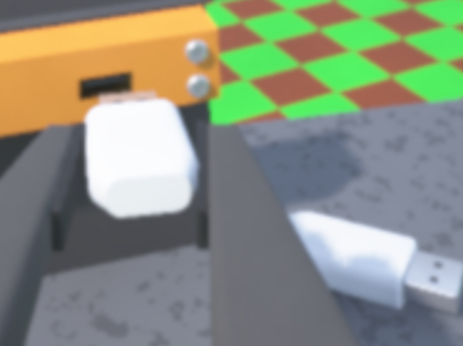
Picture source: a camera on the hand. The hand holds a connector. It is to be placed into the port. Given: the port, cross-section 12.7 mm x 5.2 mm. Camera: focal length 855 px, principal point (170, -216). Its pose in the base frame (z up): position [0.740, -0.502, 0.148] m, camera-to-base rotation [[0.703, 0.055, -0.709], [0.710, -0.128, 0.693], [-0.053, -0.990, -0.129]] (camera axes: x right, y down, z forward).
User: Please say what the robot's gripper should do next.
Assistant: Swing the connector's back end 3.1 degrees right and 10.6 degrees to the far side, pivoting on its tip. Turn it 2.1 degrees counterclockwise, as seen from its back end. Shift the connector 3.1 mm left and 0.8 mm to the far side. Then guide it straight in.
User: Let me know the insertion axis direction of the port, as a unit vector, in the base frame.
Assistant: [-0.86, 0.52, 0.00]
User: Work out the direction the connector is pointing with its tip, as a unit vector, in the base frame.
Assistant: [-0.79, 0.59, -0.16]
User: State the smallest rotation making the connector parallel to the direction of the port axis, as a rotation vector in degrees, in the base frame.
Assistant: [5, 8, 6]
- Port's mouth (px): (105, 85)
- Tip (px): (127, 103)
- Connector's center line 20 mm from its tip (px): (135, 138)
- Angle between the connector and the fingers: 10.1 degrees
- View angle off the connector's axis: 18.6 degrees
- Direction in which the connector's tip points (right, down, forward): [-0.12, 0.04, 0.99]
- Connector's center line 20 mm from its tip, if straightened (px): (147, 153)
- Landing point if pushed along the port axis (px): (117, 77)
